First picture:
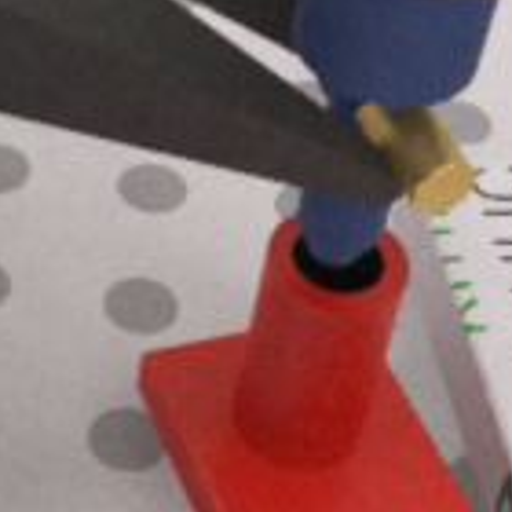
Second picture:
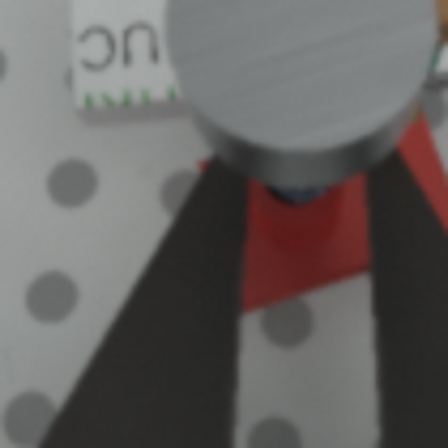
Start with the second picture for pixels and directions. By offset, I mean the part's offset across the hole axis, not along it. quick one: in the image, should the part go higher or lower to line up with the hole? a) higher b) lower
a
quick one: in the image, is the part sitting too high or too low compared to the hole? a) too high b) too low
b
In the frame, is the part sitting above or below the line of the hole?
Below
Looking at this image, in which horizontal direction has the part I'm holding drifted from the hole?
To the right.
